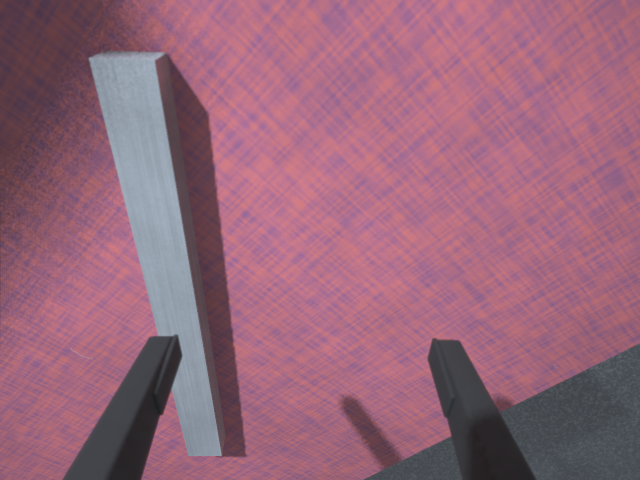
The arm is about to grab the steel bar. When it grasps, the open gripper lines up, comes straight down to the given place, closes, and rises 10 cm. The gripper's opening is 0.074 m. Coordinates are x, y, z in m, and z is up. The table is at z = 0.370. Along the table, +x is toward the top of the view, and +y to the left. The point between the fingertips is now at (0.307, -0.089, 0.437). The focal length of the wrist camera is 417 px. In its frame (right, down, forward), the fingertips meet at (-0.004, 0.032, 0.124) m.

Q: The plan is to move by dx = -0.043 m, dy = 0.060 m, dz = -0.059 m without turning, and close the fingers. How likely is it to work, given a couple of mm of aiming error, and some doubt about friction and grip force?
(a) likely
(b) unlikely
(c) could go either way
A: a

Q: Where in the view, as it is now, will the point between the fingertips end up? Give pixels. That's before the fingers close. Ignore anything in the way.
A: (181, 315)

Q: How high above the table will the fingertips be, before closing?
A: 0.008 m

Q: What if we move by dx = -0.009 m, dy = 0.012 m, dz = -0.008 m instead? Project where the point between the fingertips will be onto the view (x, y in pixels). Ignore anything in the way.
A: (270, 347)

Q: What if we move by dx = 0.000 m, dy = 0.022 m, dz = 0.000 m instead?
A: (231, 347)

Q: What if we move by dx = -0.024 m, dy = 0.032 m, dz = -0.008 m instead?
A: (214, 379)

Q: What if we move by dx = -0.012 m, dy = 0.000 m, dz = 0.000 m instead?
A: (306, 373)

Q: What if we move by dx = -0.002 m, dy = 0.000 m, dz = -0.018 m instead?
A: (307, 309)

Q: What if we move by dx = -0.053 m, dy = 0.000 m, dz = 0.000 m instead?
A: (308, 445)

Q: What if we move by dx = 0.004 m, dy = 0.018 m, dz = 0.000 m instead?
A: (242, 337)
